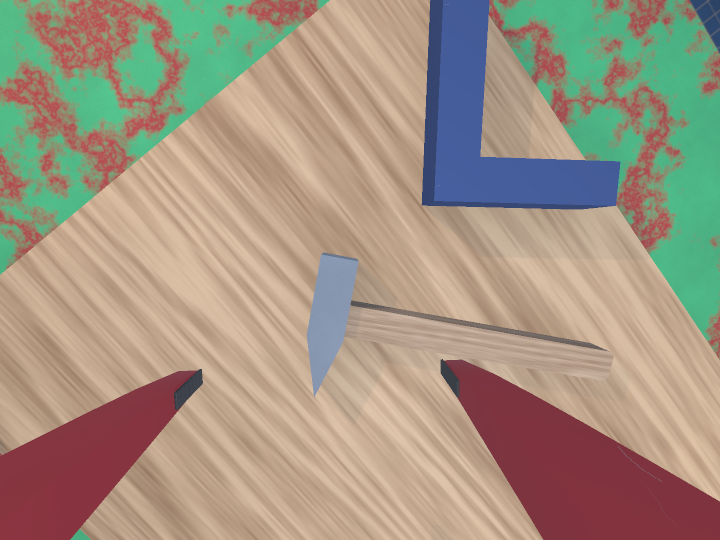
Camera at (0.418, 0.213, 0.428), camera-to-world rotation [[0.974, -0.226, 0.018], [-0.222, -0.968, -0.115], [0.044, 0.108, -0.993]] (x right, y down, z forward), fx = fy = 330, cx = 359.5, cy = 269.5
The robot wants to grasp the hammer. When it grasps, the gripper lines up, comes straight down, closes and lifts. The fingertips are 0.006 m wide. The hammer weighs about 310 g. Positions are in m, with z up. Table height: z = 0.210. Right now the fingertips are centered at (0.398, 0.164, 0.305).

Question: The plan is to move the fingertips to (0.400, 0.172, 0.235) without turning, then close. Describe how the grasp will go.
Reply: The fingers miss it, and close on air.
